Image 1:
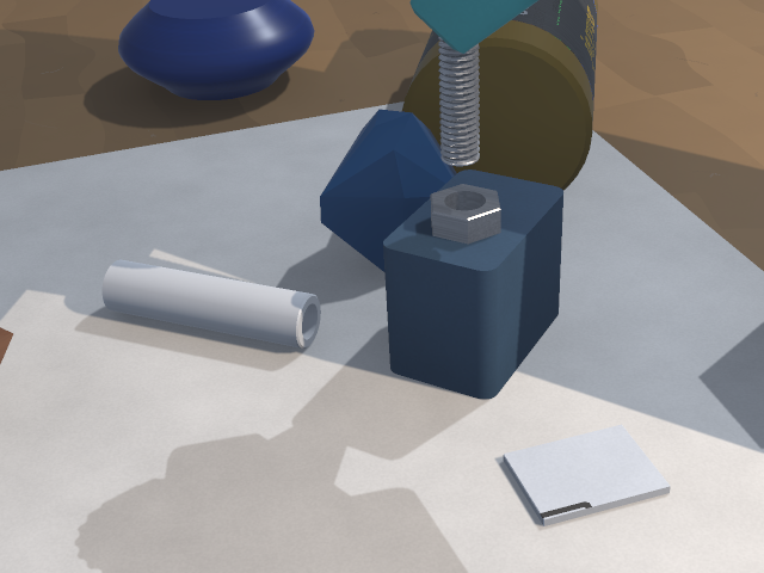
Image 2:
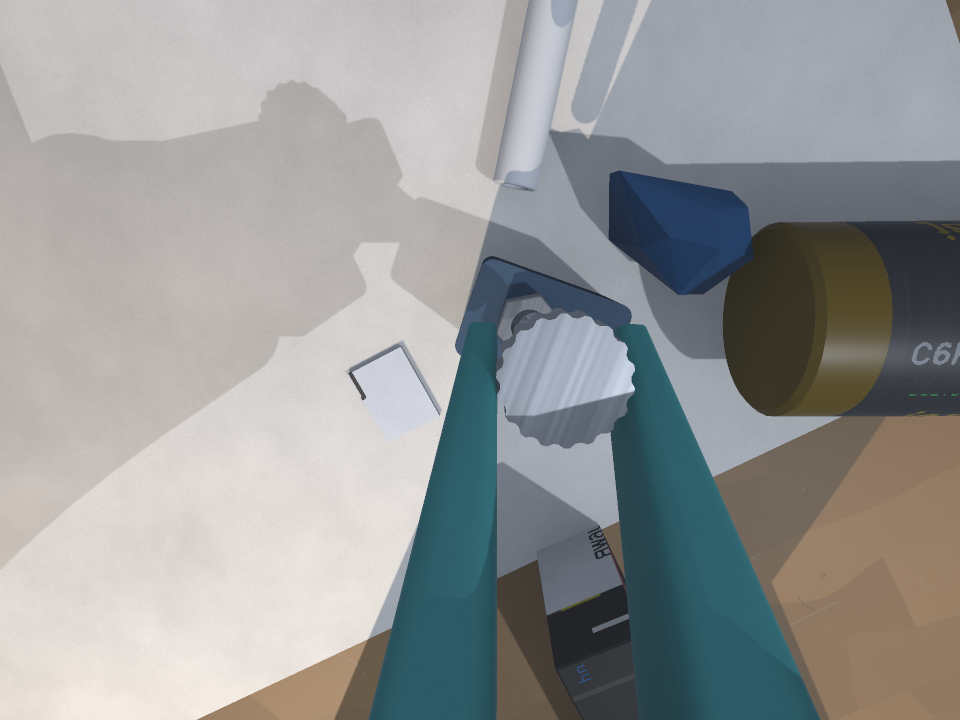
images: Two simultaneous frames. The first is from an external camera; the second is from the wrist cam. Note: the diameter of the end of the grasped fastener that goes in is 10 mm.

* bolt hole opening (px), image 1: (465,200)
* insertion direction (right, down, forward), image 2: [0.01, -0.21, 0.98]
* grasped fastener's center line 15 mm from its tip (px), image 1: (459,103)
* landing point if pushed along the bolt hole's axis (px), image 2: (531,323)
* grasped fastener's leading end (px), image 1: (460,158)
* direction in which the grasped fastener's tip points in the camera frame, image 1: [0.05, 0.85, 0.53]
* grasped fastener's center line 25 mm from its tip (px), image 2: (544,346)
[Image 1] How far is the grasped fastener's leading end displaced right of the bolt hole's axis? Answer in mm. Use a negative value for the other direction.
-1.1
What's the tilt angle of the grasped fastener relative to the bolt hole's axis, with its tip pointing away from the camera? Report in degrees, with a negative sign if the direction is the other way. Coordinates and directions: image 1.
0
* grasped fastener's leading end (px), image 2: (535,329)
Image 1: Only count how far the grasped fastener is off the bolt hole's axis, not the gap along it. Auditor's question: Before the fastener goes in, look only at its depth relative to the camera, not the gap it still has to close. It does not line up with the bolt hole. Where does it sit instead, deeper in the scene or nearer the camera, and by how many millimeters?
Deeper in the scene, 0.9 mm
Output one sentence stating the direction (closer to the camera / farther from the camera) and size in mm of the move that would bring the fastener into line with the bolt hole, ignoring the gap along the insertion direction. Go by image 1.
Move it 0.9 mm closer to the camera.
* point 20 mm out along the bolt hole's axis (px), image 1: (464,129)
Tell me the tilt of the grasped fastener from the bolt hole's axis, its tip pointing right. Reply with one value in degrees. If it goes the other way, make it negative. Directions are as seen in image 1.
0
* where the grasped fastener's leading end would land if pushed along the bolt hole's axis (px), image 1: (460,199)
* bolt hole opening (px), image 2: (529,327)
